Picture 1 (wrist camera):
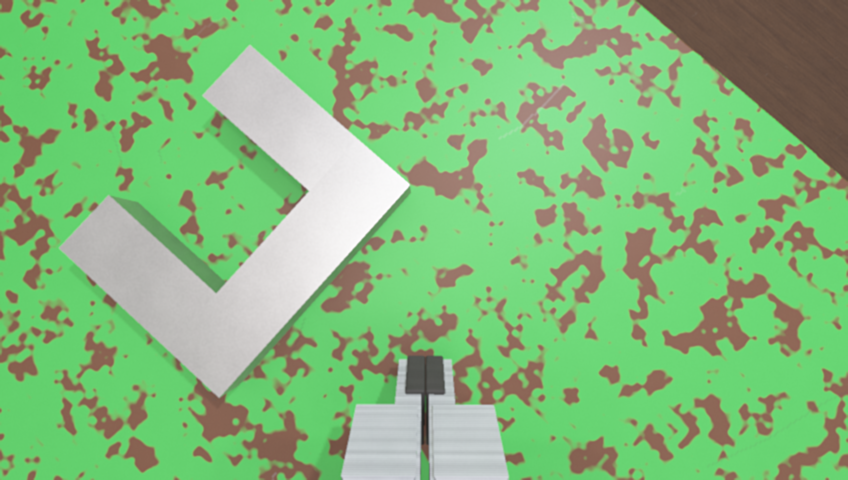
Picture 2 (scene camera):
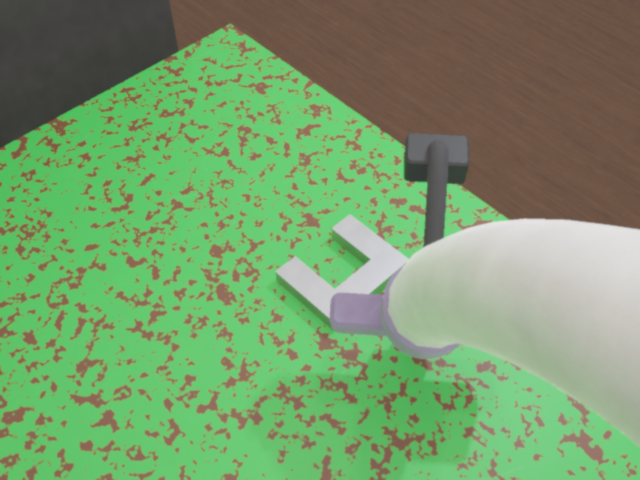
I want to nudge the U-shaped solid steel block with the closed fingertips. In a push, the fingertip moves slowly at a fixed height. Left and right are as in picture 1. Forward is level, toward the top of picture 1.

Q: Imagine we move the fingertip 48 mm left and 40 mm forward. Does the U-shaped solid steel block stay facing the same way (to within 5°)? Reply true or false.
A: true

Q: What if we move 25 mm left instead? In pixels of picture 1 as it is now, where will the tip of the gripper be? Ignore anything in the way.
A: [354, 380]

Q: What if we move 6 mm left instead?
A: [408, 380]

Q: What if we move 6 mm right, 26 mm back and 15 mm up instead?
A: [445, 477]
